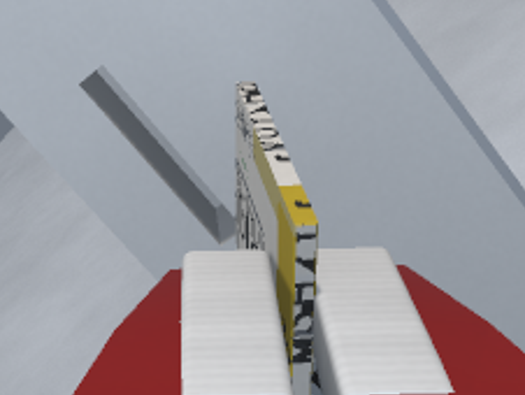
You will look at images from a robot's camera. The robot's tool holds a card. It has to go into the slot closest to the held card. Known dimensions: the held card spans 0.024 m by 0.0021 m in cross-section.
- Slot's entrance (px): (163, 158)
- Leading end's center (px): (244, 179)
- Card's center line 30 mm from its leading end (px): (298, 327)
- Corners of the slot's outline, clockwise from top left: (78, 84), (102, 64), (244, 228), (220, 246)
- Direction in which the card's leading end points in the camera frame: [-0.13, -0.52, 0.85]
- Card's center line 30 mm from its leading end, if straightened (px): (269, 289)
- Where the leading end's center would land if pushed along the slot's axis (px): (243, 174)
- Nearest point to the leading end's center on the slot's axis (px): (164, 163)
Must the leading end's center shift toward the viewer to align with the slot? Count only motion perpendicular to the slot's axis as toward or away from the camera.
Yes
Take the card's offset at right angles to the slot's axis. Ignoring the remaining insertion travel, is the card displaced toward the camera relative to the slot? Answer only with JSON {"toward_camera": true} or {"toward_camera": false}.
{"toward_camera": false}
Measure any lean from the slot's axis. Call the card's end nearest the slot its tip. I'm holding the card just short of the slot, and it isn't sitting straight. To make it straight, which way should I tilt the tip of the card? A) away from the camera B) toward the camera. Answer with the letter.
A
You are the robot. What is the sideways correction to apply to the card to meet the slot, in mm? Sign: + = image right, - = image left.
-8.9 mm
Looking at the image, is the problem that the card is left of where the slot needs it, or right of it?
It's right of it.
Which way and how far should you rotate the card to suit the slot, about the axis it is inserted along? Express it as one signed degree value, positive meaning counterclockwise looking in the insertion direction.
+37°
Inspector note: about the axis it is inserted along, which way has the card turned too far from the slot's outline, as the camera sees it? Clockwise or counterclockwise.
clockwise
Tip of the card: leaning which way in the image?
Left
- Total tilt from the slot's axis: 9°
